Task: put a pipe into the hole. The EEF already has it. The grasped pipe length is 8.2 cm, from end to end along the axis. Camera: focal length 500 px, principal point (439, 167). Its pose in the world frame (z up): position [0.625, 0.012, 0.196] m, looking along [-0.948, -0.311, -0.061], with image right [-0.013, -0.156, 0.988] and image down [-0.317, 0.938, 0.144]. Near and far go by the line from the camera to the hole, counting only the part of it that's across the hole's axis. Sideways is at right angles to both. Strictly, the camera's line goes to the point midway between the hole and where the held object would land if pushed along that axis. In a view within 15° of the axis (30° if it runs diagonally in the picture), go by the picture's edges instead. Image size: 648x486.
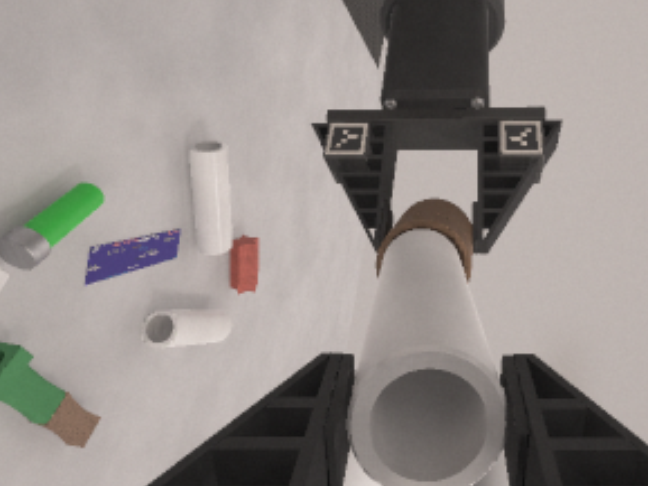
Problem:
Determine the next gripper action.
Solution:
Tilt the pipe's back end 6.7 degrees left and 4.5 degrees to the far side, pivoting on its tip. Move the pipe 1 mm to the far side. Then push it straight in.
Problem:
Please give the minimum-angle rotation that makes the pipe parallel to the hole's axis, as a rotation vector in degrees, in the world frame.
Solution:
[-3, 7, 3]
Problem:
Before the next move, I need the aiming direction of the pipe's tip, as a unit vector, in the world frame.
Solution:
[-0.91, -0.38, -0.12]
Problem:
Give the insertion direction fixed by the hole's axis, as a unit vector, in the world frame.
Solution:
[-0.90, -0.43, 0.01]
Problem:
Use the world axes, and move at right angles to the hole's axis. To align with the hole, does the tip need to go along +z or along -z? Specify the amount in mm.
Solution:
0 mm
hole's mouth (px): (423, 267)
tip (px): (421, 267)
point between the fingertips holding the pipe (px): (427, 382)
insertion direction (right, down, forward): [0.09, -0.12, 0.99]
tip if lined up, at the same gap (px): (421, 271)
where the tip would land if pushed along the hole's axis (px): (423, 263)
